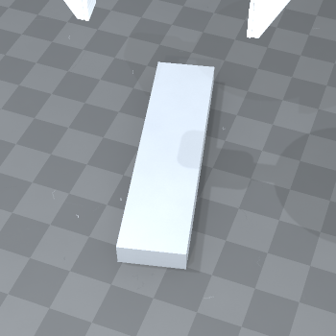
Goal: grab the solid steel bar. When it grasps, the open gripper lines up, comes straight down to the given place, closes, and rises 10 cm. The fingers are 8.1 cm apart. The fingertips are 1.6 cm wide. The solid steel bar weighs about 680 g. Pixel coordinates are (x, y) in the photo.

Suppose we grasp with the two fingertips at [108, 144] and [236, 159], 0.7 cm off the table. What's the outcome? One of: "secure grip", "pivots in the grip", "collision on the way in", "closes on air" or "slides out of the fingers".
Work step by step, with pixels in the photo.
Way in: clear.
The fingers overlap it by 0.7 cm from their tips.
Width at the pads: 3.8 cm
Once gripped, the pads press on it head-on.
Weight: about 680 g
Center of mass: [170, 155], 0.3 cm horizontally from the middle of where it's gripped
The pads can hold that.
Answer: secure grip
